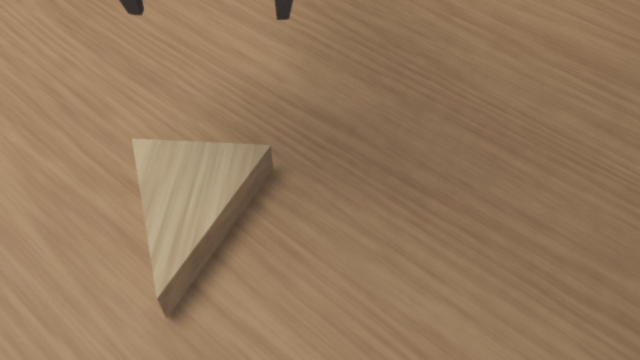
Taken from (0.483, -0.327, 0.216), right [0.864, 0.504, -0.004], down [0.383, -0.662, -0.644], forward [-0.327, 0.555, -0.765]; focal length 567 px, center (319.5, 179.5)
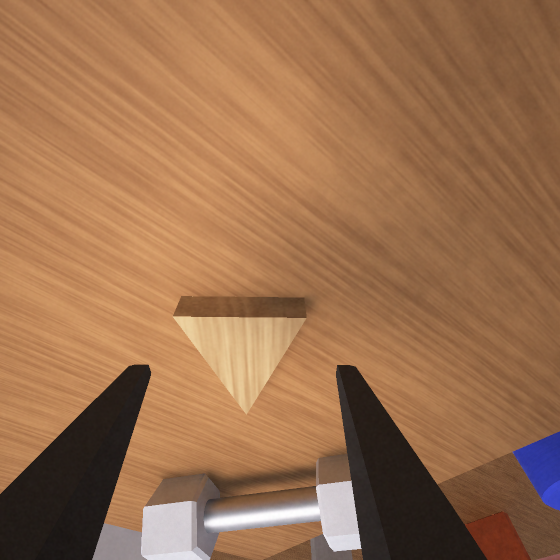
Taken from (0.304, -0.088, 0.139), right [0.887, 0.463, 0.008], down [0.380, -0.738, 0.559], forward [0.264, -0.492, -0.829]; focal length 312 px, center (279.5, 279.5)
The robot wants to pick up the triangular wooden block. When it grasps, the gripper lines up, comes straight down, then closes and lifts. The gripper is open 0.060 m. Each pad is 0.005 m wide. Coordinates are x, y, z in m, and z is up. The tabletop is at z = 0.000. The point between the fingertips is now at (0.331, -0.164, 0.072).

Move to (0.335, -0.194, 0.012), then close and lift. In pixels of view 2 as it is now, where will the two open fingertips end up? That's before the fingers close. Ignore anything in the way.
(181, 313) and (294, 313)

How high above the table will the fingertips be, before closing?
0.012 m

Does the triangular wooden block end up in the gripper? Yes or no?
No

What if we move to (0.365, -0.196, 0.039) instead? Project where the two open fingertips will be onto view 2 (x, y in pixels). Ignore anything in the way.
(225, 375) and (348, 376)

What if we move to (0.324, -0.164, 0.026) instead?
(170, 280) and (307, 281)
